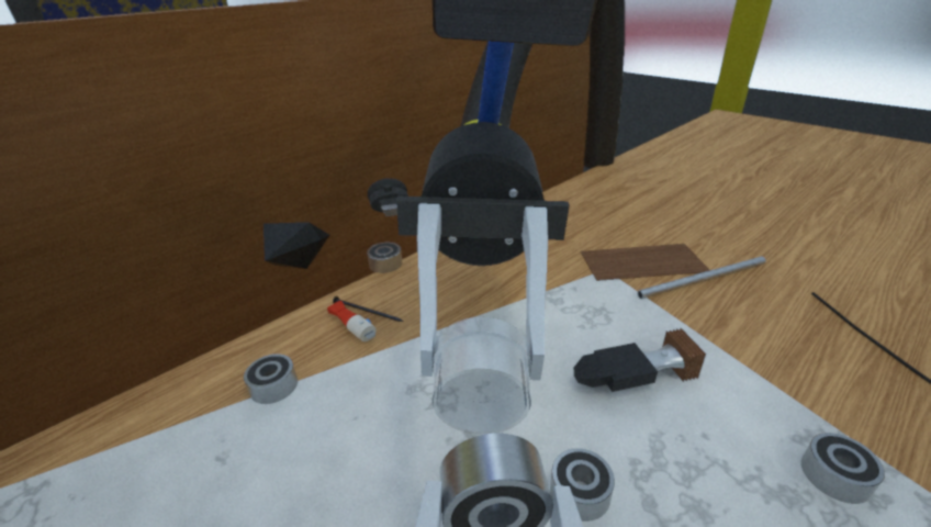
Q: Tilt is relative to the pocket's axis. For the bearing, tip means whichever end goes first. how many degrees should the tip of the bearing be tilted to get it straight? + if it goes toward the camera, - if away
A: +4°
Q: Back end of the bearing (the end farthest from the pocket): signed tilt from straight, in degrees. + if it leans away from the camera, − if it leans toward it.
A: -4°
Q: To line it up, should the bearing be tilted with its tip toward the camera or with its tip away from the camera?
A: Tilt it 4° with its tip toward the camera.
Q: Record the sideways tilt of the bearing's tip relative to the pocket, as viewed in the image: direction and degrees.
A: Left, 7°
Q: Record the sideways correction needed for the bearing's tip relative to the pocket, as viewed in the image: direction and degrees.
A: Right, 7°
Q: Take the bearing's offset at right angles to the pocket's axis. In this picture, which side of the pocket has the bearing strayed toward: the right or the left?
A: It has strayed toward the right.
